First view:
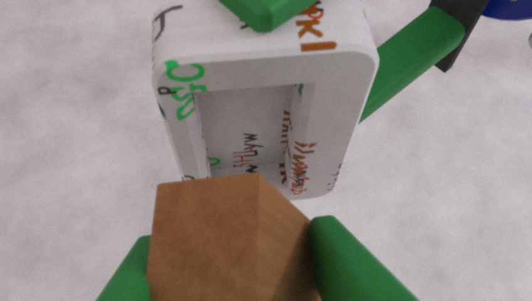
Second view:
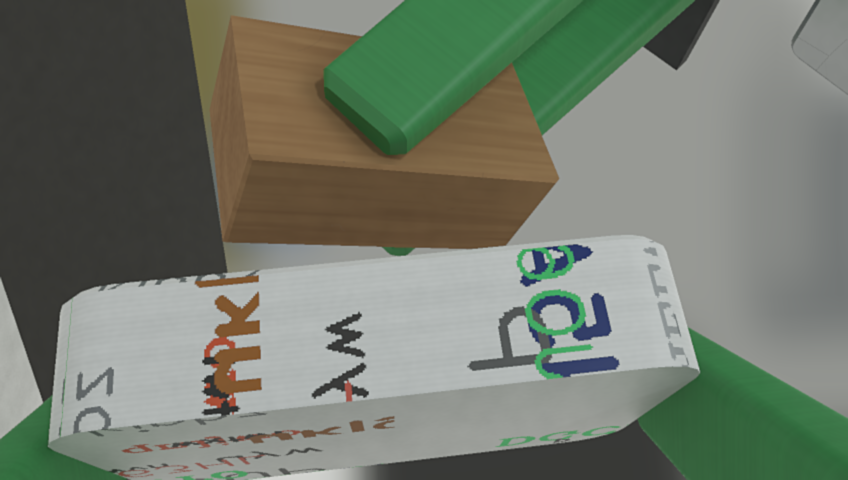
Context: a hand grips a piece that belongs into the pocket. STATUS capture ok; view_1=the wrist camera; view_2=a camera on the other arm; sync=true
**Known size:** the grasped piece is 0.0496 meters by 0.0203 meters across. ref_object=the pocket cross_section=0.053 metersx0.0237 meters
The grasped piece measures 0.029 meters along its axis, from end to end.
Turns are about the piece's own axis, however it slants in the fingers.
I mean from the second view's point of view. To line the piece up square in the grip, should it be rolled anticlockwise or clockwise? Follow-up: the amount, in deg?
Anticlockwise, 23°

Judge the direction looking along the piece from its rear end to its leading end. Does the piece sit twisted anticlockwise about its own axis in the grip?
Yes
